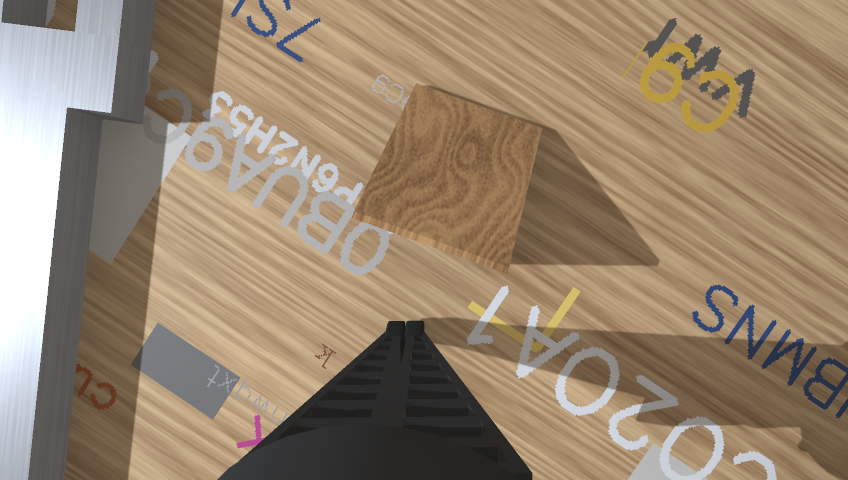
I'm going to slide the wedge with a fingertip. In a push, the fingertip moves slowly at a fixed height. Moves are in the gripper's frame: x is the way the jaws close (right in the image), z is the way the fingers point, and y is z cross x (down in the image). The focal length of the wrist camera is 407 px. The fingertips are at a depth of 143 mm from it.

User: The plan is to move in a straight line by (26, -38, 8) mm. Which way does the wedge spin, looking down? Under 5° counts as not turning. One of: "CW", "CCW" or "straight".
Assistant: CCW

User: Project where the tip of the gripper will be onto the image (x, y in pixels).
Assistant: (477, 219)

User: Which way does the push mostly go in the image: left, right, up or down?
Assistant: up
